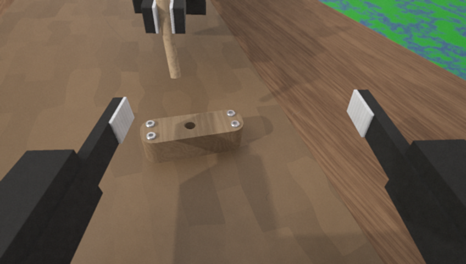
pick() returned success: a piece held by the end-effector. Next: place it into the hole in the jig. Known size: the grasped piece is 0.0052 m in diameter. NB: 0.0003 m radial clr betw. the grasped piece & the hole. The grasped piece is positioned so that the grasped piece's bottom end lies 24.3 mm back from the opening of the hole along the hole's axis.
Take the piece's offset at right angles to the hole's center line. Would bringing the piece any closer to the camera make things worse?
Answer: No

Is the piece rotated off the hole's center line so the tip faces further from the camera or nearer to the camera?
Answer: nearer

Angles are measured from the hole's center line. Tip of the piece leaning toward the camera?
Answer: Yes

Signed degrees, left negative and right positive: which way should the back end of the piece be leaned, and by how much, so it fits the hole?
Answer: +4°

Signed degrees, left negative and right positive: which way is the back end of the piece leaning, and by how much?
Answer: -4°

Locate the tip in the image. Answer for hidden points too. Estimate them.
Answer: x=176, y=77

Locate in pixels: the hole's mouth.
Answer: x=190, y=124

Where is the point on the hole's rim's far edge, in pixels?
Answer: x=189, y=121

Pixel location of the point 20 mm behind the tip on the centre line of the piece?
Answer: x=168, y=35

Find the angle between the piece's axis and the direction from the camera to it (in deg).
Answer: 71
